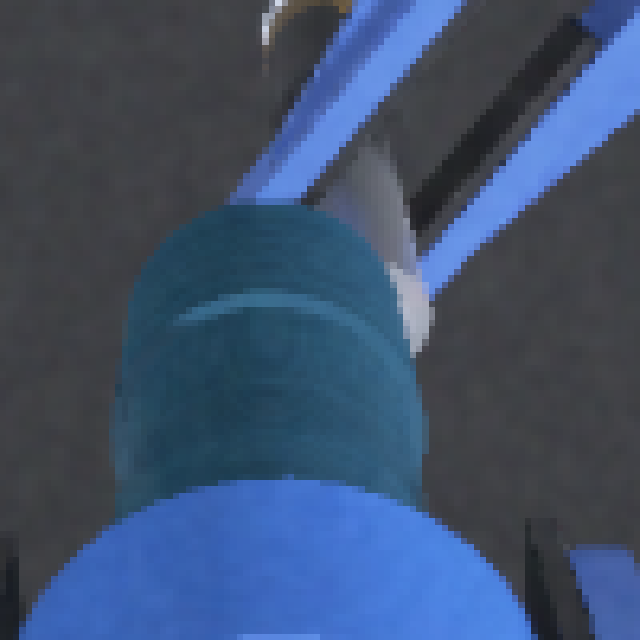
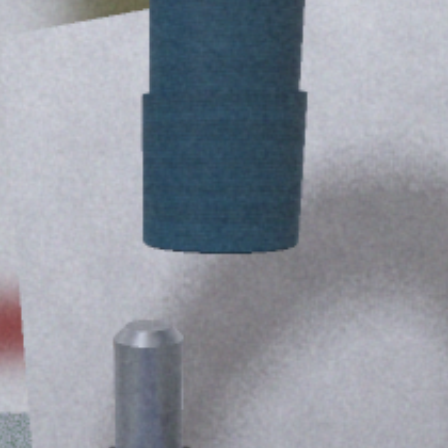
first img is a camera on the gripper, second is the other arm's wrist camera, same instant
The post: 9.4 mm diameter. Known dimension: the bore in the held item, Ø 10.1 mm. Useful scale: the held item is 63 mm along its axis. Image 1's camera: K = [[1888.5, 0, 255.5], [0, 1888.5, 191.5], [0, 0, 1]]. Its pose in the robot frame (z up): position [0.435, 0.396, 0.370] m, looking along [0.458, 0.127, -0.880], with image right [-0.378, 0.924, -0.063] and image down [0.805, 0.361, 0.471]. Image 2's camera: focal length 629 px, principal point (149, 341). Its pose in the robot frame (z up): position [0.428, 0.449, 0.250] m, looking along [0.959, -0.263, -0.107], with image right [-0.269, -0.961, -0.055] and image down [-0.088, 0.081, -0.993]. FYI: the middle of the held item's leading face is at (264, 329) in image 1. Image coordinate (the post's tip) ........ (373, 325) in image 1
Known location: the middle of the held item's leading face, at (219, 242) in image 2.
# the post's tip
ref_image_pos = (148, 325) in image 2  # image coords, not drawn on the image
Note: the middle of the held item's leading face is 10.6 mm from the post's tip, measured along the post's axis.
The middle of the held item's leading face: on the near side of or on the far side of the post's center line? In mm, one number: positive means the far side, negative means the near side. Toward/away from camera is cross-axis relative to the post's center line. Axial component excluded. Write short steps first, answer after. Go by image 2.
Image 2: leading end at (219, 242), post at (148, 325)
Image 1: leading end at (264, 329), post at (373, 325)
Let g be the gap along the axis, d the offset away from image 2's camera, and s the offset to the right in image 2
s ≈ 9.3 mm
In image 2 it looks 10.8 mm out along the axis: 0.97 g + 0.26 d - 0.01 s = 10.8
In image 1 it looks -7.9 mm across the axis (right is positive): -0.79 d - 0.62 s = -7.9
Solving: g = 10.5 mm, d = 2.7 mm
Answer: 2.7
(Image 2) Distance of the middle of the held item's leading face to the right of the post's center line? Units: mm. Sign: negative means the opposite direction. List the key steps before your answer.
Leading end at (219, 242), post at (148, 325)
Gap along the axis ≈ 10.6 mm
Pushed straight on, it lands at (217, 321)
Its miss has a component of 69.0 px right
Scale that way ≈ 7.45 px/mm
Offset = 69.0 / 7.45 = 9.3 mm
Answer: 9.3
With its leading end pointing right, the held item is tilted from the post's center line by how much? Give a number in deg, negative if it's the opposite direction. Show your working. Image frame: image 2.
Leading end at (219, 242)
20 mm back along its center line: (224, 79)
If it were straight, that would be at (224, 79)
The difference has a component of 0.0 px left
At about 8.21 px/mm, that's 0.0 / 8.21 = 0.0 mm
Its rear end leans asin(0.0 / 20) = 0° that way
Answer: 0
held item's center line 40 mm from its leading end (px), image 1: (273, 620)
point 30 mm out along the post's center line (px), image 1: (404, 505)
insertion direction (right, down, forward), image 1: [-0.01, -0.32, 0.95]
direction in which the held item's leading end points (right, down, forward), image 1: [-0.01, -0.32, 0.95]
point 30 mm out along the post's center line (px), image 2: (147, 82)
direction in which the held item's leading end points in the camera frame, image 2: [0.00, 0.96, 0.28]
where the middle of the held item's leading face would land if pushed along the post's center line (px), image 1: (263, 277)
